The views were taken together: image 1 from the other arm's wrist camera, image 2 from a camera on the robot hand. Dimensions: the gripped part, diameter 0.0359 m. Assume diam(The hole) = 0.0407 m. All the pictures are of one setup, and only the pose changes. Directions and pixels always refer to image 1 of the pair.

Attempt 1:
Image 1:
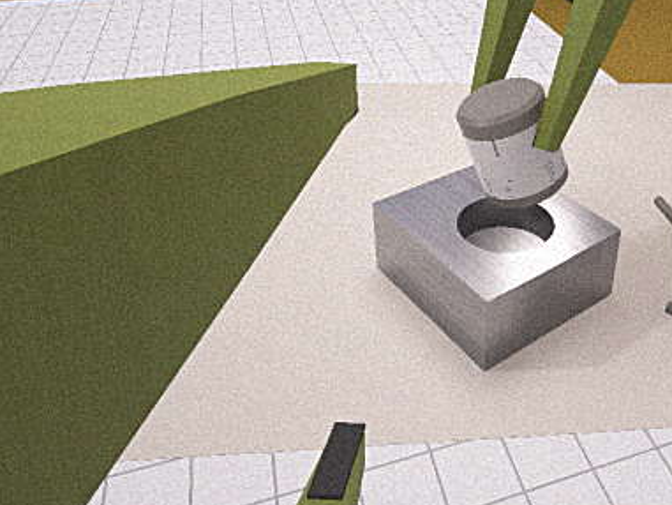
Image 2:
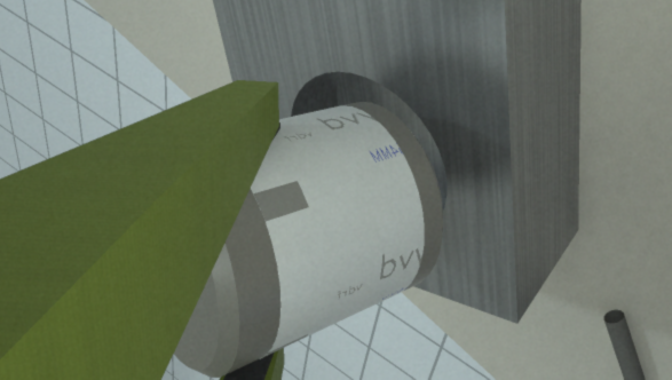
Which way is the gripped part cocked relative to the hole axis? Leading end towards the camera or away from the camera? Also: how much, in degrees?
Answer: 2° away
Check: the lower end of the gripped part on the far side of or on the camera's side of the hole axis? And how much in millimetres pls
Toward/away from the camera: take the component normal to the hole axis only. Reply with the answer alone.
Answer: 11.6 mm to the far side
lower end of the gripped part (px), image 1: (528, 184)

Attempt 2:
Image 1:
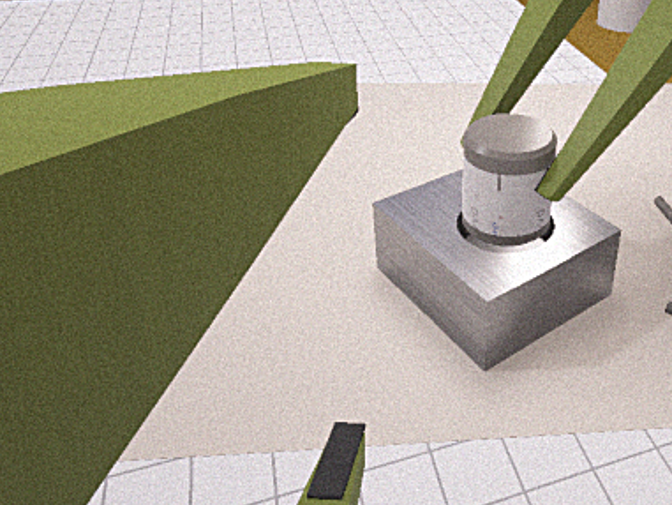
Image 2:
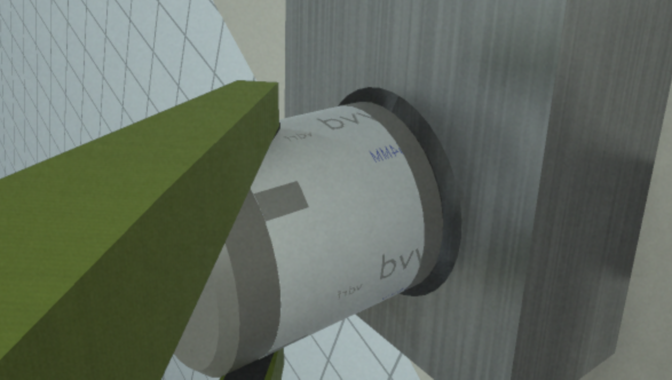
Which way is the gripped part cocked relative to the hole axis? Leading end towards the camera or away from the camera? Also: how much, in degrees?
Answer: 0°
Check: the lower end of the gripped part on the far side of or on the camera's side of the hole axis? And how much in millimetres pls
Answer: 0.0 mm
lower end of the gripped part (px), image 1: (506, 222)

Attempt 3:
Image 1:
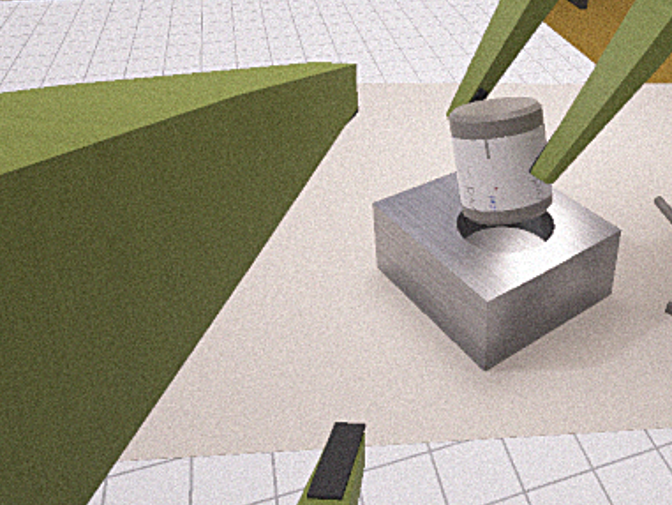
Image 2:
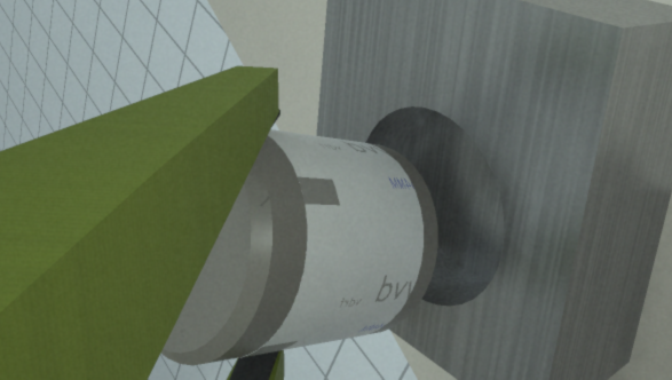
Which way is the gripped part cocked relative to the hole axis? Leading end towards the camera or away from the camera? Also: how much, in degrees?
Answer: 14° towards
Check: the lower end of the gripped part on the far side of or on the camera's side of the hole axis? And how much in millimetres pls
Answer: 6.1 mm to the camera's side
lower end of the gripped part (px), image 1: (508, 209)

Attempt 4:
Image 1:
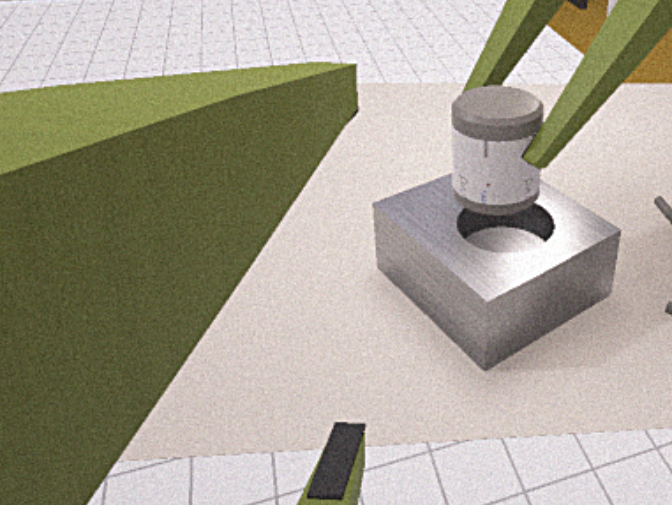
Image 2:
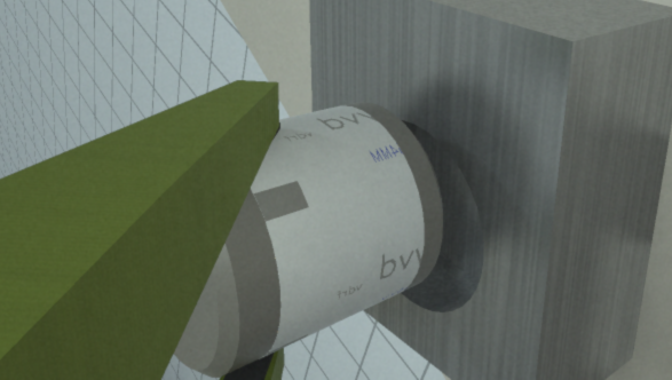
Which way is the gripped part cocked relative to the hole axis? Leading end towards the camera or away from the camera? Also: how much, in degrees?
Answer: 2° towards
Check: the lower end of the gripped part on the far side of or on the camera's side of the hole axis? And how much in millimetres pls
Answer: 7.9 mm to the far side
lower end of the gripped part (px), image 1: (496, 194)

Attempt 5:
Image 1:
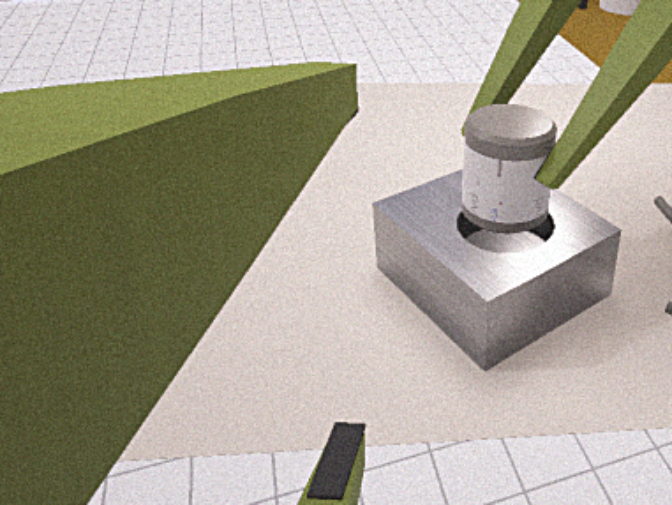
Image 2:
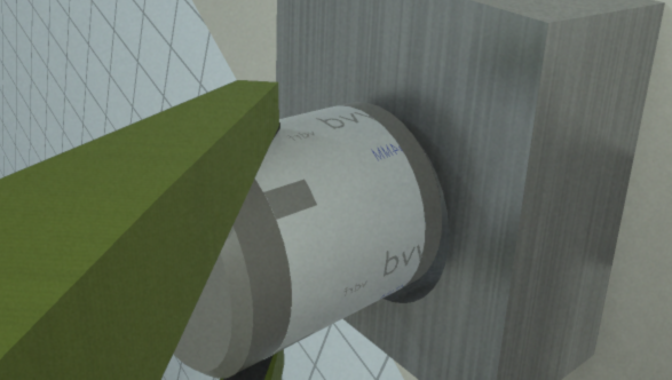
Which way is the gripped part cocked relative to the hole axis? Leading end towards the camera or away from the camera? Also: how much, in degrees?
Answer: 2° towards
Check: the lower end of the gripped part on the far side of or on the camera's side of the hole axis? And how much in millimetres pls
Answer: 5.4 mm to the far side
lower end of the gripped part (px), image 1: (504, 211)

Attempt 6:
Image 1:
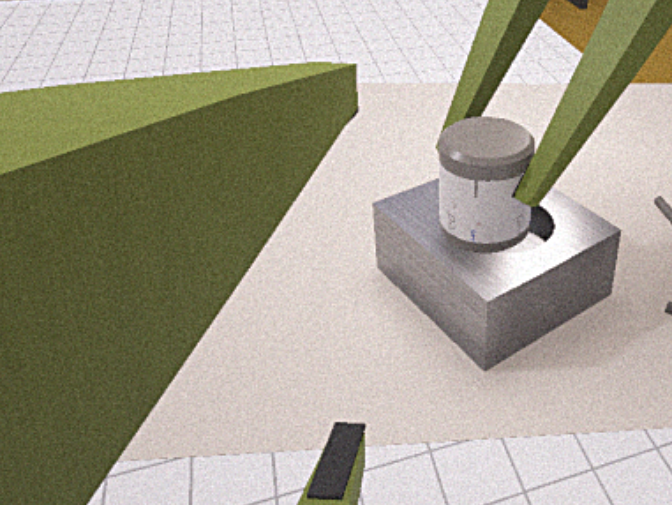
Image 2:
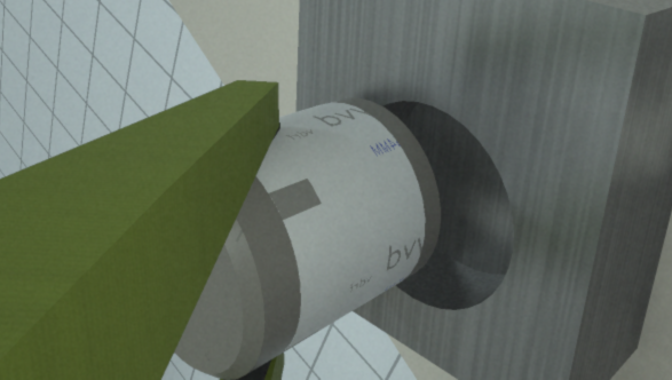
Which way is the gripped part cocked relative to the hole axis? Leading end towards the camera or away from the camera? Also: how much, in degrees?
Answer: 0°
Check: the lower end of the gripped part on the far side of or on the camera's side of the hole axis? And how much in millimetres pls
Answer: 6.5 mm to the camera's side
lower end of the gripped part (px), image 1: (485, 228)
